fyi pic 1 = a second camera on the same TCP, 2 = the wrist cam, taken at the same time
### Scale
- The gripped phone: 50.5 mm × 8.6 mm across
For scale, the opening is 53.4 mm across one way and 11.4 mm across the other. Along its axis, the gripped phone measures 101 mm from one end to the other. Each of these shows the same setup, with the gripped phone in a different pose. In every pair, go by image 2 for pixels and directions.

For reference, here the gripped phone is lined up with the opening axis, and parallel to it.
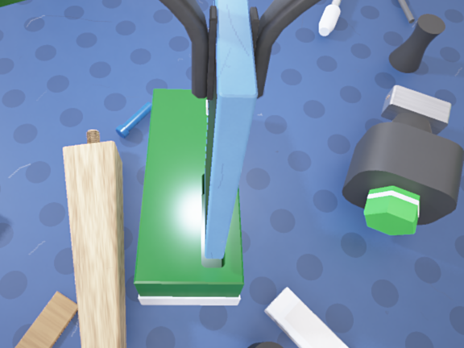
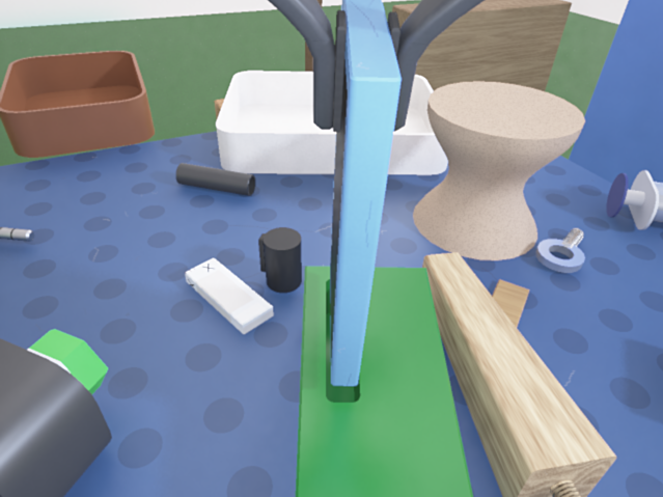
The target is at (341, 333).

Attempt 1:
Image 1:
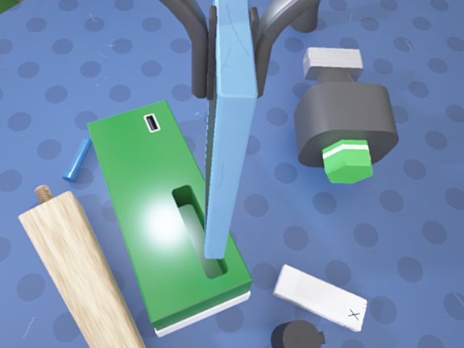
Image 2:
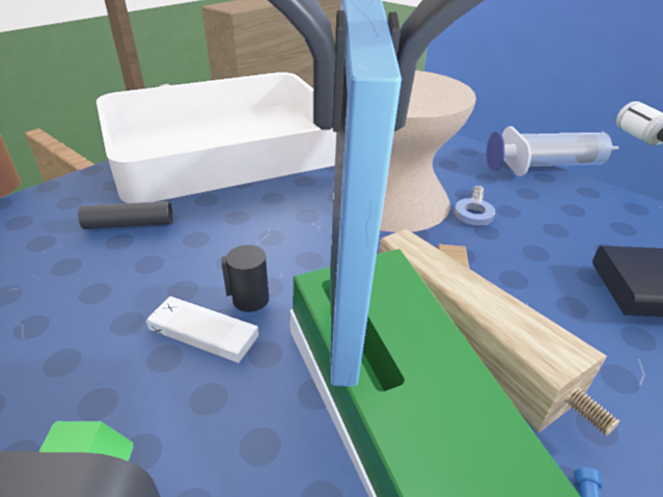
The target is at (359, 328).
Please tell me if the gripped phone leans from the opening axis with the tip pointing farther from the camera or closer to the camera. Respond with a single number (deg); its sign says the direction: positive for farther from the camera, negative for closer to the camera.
+1.2
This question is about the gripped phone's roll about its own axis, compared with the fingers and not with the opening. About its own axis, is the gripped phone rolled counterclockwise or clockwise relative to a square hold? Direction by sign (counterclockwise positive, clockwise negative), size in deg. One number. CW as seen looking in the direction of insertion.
0.0
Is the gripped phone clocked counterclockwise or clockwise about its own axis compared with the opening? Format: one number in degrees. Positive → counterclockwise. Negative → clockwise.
-22.4
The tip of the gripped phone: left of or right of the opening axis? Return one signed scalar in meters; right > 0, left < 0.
-0.0066
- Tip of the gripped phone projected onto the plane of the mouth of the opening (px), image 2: (339, 339)
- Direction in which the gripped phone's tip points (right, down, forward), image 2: [-0.03, 0.71, 0.71]

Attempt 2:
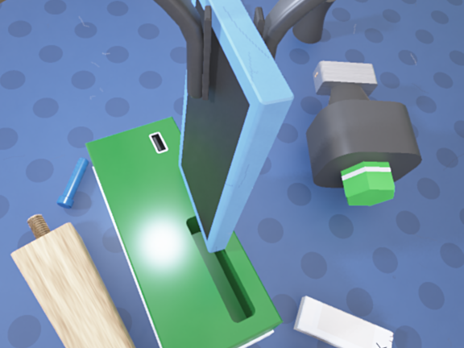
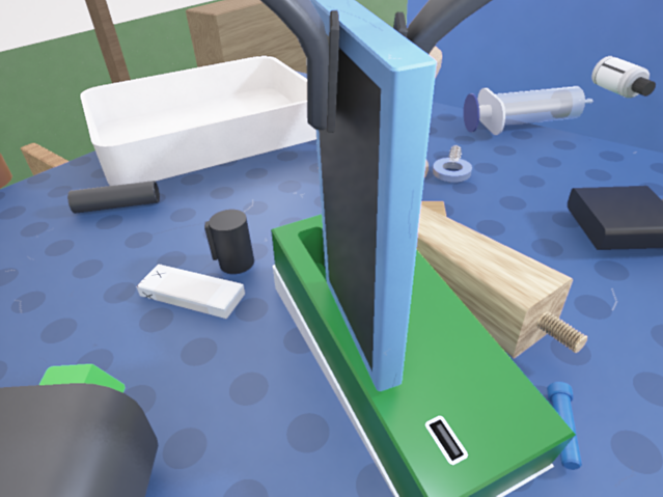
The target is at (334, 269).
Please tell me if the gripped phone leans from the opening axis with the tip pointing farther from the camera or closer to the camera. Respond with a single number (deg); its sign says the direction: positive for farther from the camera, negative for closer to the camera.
-1.3
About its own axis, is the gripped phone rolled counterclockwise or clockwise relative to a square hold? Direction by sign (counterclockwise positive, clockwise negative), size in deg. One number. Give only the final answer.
+18.4
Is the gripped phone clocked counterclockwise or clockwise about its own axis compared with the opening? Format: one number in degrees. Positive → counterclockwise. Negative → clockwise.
-6.5
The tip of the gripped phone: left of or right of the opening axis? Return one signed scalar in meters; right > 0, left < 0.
+0.0106
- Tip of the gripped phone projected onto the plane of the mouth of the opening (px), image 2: (360, 331)
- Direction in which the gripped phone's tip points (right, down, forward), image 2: [0.04, 0.73, 0.68]
